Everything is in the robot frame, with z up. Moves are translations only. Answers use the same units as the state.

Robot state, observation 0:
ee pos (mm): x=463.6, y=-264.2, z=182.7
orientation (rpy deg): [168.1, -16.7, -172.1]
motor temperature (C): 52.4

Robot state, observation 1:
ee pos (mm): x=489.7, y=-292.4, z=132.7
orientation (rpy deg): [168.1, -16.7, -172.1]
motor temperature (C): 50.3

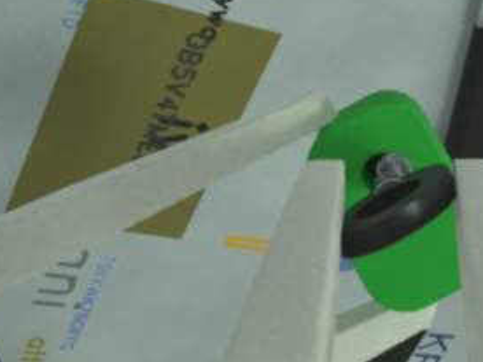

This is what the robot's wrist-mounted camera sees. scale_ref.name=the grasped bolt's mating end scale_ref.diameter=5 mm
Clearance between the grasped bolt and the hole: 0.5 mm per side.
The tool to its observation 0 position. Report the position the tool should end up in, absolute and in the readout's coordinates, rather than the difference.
x=463.6, y=-264.2, z=182.7
